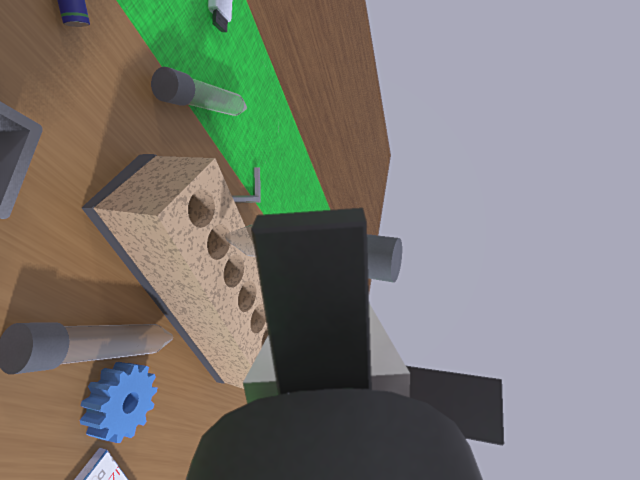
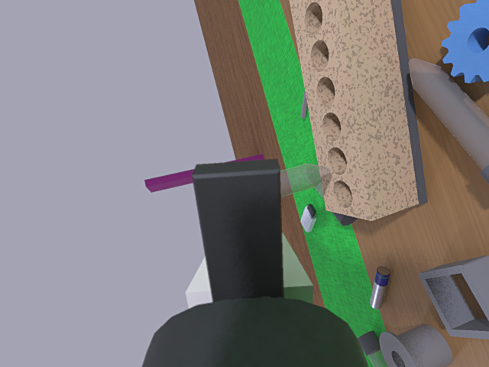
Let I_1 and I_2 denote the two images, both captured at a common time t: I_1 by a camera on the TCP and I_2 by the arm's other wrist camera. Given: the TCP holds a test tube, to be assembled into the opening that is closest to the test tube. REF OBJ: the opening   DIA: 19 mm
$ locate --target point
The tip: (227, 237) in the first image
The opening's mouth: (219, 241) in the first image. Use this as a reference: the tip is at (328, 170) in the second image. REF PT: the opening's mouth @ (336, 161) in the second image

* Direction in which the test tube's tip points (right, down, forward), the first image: [-0.91, -0.10, 0.40]
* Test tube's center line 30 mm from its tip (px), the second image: (289, 181)
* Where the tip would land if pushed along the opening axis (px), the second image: (338, 168)
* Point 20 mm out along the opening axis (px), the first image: (251, 246)
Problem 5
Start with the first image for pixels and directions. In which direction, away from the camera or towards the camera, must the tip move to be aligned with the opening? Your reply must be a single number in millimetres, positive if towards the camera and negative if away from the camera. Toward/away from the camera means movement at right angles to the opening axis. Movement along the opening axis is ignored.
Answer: -3.6
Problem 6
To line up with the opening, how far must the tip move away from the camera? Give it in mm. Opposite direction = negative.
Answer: 3.6
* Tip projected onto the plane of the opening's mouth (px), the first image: (215, 235)
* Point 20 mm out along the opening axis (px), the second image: (311, 167)
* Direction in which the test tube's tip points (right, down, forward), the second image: [0.91, -0.23, 0.35]
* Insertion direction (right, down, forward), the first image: [-0.91, -0.10, 0.40]
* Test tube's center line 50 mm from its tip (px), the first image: (316, 249)
